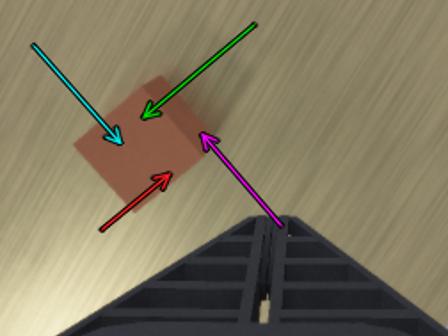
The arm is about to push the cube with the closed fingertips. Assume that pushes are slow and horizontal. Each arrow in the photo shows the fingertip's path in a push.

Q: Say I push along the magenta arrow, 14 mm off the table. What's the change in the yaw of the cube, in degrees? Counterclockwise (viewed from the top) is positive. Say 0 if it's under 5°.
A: 11
